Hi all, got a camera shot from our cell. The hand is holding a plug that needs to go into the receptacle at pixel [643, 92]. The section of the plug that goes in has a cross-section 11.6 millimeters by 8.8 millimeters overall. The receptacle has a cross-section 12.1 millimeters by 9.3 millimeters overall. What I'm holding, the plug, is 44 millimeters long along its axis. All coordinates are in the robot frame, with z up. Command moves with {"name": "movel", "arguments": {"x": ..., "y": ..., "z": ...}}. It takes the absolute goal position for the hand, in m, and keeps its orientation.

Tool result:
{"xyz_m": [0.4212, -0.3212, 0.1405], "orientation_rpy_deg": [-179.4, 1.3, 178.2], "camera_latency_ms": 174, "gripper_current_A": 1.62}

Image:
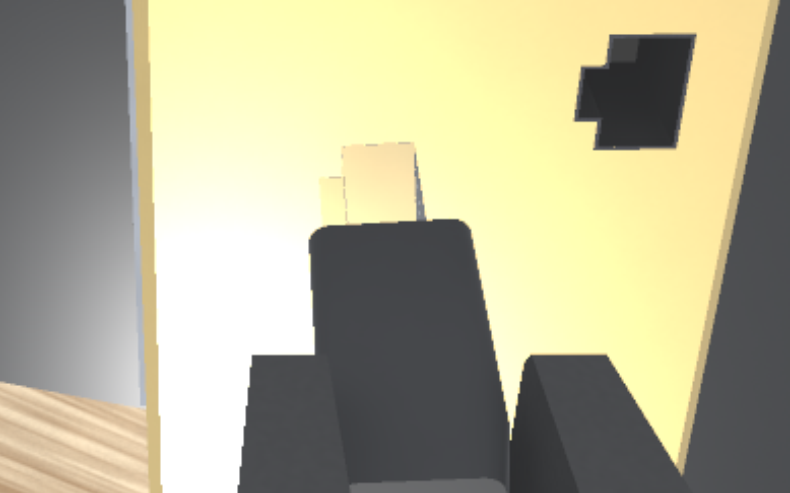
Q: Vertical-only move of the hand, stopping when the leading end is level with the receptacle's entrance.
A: {"name": "movel", "arguments": {"x": 0.4212, "y": -0.3212, "z": 0.1355}}

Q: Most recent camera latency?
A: 174 ms
